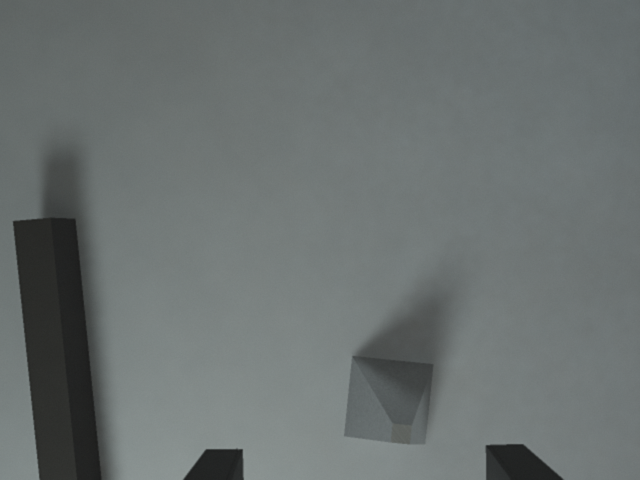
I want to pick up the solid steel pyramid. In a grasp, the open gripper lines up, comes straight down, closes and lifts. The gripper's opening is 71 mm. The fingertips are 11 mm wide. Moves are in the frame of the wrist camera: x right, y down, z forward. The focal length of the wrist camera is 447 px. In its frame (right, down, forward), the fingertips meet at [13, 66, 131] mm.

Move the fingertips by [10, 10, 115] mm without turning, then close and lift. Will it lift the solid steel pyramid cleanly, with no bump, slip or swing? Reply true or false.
false

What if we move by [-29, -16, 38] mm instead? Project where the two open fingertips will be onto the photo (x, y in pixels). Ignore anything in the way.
[183, 375] and [370, 371]

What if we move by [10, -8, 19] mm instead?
[284, 414] and [495, 410]

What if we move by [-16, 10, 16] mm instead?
[204, 472] and [419, 469]

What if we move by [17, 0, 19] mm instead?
[303, 438] and [514, 434]
